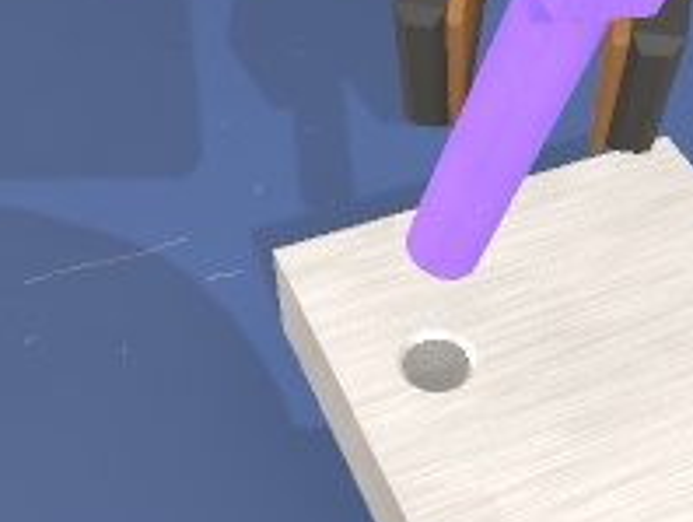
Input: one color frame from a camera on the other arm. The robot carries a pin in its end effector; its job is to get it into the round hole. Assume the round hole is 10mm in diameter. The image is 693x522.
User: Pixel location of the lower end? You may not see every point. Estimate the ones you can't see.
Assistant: (439, 254)
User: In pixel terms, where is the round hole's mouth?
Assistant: (437, 360)
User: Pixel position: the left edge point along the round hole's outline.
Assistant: (403, 359)
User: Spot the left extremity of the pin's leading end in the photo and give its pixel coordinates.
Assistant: (411, 248)
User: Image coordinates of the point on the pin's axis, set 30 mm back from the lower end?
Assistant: (527, 77)
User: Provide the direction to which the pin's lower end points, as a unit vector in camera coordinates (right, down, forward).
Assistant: [-0.31, 0.51, 0.80]
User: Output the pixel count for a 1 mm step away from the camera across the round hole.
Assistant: 5.3
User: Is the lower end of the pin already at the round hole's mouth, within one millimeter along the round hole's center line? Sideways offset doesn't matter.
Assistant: no
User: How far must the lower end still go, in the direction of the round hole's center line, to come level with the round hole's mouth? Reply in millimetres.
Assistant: 26.5 mm
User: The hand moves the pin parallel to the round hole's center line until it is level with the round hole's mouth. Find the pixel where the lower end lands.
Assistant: (433, 382)
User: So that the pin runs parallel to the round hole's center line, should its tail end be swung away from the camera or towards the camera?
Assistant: away
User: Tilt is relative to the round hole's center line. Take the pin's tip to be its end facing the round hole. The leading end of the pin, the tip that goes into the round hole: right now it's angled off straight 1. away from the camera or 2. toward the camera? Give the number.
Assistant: 1
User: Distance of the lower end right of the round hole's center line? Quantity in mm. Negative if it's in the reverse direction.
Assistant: -0.4
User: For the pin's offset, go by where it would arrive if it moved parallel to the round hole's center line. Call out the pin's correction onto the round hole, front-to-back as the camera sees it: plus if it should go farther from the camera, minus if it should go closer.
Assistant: +4.1 mm
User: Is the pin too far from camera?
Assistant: No
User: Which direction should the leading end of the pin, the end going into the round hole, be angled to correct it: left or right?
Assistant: right
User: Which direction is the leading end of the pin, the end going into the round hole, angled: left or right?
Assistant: left
